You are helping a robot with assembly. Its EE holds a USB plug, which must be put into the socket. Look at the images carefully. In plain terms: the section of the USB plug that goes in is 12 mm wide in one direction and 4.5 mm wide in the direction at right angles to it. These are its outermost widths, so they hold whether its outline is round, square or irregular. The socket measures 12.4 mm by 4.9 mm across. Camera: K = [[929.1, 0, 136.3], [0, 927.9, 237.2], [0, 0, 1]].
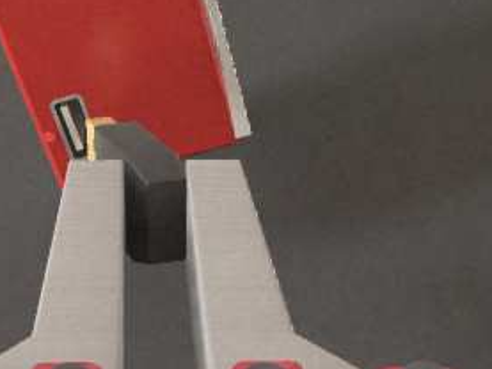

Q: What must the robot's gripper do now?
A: Tilt the USB plug's rear end 14 degrees left and 15 degrees farther from the camera, pivoting on its tip. Twist it 17 degrees counterclockwise, as seen from its rear end. Shift the USB plug 4.6 mm left and 3.7 mm farther from the camera. Then push it straight in.
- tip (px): (100, 151)
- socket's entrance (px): (76, 129)
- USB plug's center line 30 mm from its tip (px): (148, 201)
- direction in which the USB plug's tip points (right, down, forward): [-0.27, -0.33, 0.91]
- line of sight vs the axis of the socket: 27 degrees
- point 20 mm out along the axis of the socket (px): (71, 182)
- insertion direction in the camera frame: [-0.01, -0.56, 0.83]
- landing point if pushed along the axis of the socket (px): (102, 113)
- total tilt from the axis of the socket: 20 degrees
